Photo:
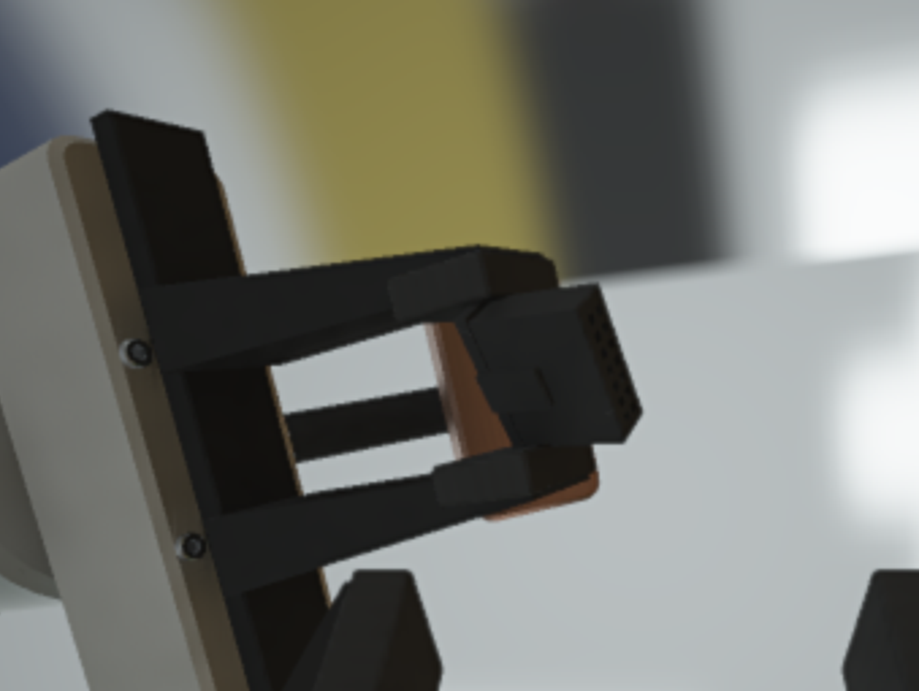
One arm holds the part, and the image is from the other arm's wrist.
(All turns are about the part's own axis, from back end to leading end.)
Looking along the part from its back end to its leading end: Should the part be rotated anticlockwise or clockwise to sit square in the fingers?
anticlockwise
